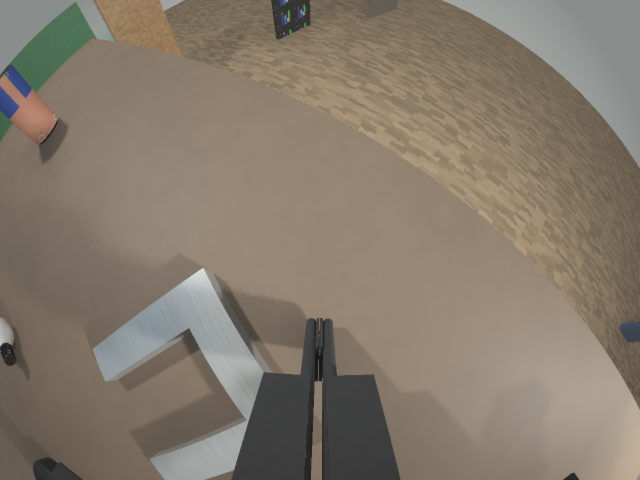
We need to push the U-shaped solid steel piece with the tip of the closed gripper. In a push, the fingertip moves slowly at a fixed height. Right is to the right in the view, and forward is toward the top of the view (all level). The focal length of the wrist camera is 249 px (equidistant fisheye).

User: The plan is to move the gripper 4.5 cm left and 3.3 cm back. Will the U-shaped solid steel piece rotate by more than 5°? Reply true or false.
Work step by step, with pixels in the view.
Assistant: The push goes from (319, 335) to (229, 394).
In the view, it goes mostly left.
The center of mass is at (192, 387).
The push's line passes below the center of mass.
Pushing left, below the center of mass, turns it clockwise.
Answer: true

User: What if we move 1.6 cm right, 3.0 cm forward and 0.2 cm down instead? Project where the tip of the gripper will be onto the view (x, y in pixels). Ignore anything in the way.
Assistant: (352, 272)

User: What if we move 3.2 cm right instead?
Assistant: (385, 332)

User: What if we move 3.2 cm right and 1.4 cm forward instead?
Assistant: (386, 304)
